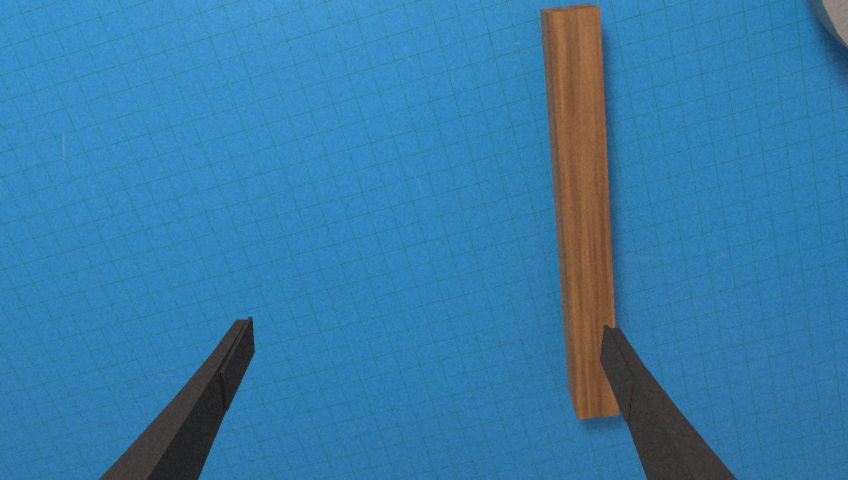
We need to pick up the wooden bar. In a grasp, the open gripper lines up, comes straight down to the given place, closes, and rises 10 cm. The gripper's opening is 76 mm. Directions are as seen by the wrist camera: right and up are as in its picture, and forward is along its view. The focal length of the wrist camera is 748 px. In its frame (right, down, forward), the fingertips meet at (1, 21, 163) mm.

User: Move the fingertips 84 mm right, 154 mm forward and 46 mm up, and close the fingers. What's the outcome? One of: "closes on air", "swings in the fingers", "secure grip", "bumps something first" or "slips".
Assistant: secure grip
